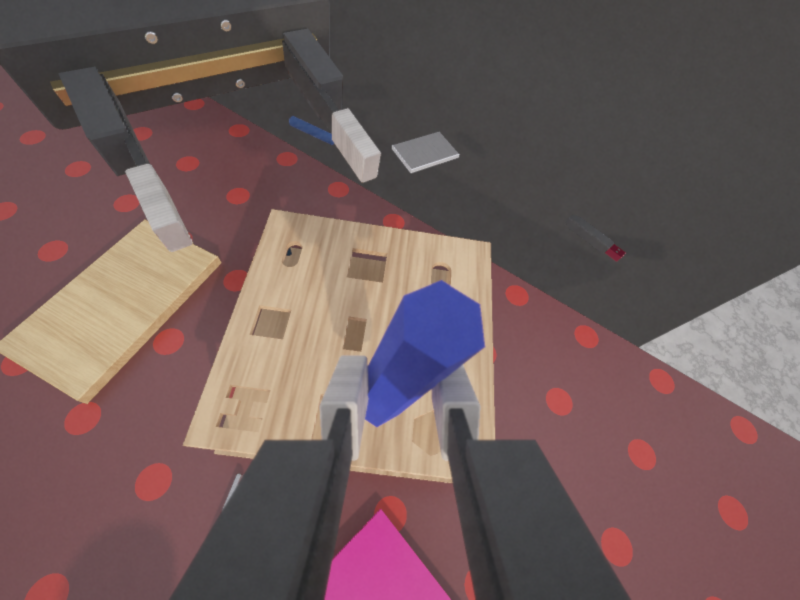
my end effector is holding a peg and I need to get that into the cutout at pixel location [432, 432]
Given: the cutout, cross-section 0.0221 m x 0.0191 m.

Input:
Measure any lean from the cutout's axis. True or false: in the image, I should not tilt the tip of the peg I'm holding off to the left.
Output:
True

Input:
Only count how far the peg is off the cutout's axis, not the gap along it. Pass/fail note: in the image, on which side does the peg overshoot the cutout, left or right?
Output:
Left

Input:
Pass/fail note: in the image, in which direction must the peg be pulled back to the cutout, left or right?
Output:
Right

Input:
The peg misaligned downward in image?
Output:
No

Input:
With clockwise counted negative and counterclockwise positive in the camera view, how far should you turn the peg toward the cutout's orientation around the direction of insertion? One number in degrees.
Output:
-6°
